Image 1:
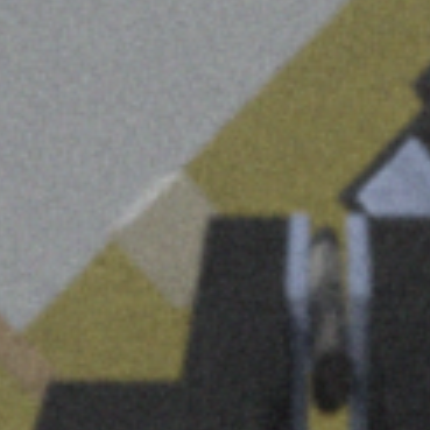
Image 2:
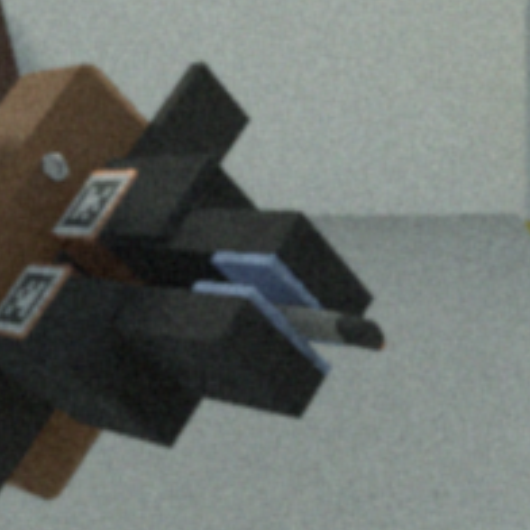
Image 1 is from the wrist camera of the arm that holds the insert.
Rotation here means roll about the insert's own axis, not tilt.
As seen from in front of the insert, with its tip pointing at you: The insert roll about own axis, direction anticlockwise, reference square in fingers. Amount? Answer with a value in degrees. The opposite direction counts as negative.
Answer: 8
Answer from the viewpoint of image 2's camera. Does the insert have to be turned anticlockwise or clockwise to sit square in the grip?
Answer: Clockwise
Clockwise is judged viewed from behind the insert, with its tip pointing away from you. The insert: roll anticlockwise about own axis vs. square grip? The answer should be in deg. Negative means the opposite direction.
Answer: -8
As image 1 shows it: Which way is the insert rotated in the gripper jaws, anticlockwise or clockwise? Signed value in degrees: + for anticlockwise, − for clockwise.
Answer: -8
